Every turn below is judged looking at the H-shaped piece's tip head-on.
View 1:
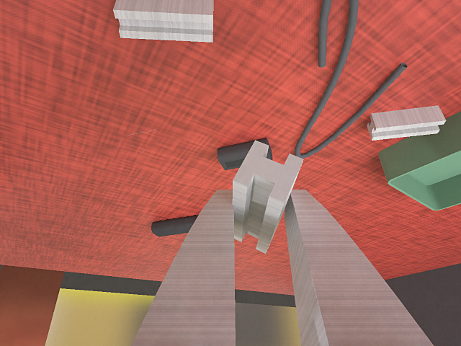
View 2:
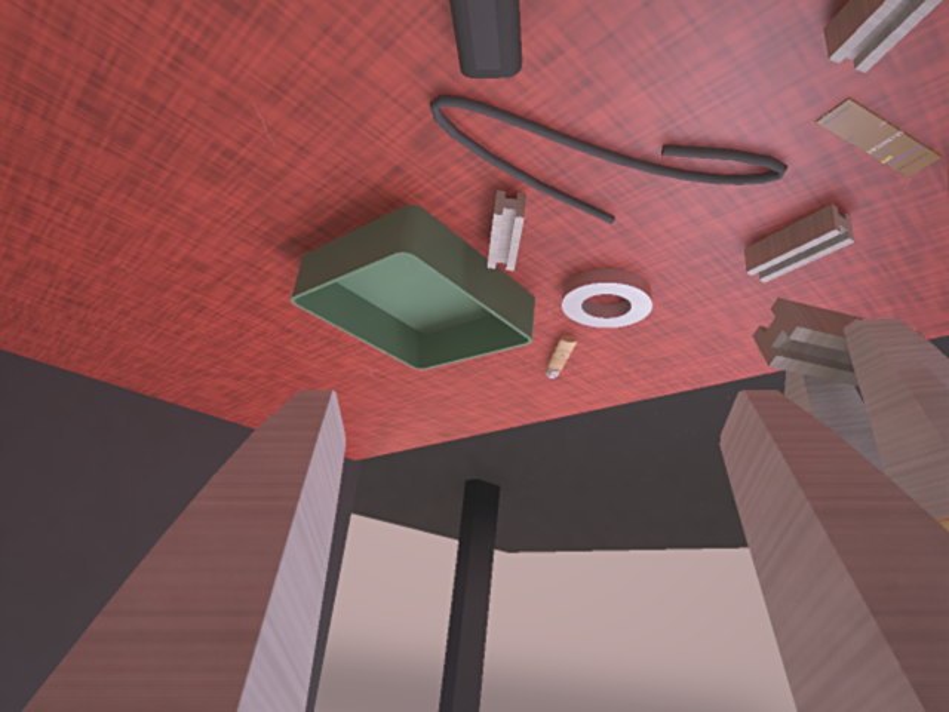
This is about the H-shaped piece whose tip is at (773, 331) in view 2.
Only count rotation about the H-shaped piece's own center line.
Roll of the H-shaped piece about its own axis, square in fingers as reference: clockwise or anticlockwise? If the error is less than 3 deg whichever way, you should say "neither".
Anticlockwise
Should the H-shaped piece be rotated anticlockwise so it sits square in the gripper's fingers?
No
